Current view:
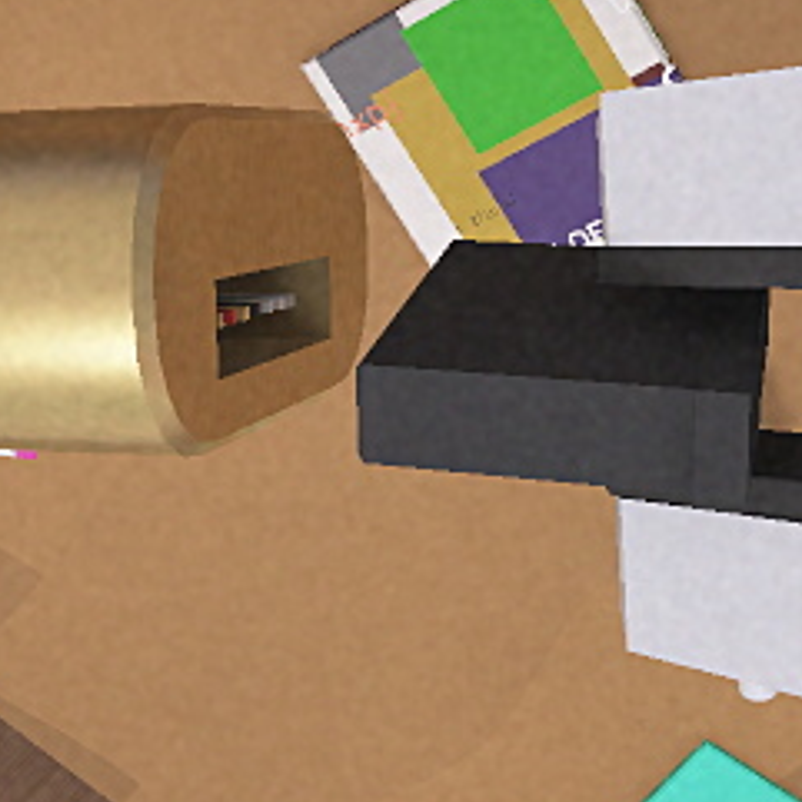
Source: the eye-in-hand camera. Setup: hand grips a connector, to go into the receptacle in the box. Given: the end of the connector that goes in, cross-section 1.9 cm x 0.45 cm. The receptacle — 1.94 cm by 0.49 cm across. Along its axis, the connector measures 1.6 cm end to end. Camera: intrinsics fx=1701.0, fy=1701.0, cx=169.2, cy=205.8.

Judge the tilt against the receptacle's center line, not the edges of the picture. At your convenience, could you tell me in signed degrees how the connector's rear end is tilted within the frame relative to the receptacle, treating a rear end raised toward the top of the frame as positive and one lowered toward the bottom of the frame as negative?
-3°

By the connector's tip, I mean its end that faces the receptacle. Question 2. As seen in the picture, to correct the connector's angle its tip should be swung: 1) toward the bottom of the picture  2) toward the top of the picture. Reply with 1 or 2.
1

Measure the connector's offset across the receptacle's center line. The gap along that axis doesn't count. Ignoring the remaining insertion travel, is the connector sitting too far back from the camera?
No.

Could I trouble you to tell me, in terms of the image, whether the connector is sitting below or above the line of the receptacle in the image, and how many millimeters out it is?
Below, 1 mm

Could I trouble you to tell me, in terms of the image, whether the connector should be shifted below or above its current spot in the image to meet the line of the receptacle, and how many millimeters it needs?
Above, 1 mm

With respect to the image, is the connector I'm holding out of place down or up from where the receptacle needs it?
down
